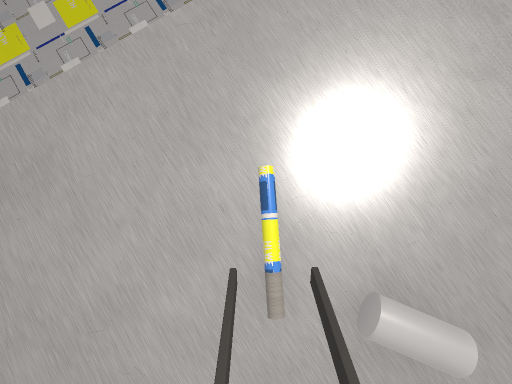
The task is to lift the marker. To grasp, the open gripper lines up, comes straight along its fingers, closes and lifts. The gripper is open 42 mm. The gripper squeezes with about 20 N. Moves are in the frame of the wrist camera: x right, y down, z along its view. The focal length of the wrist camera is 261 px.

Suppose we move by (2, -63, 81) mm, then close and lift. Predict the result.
The fingers miss it, and close on air.
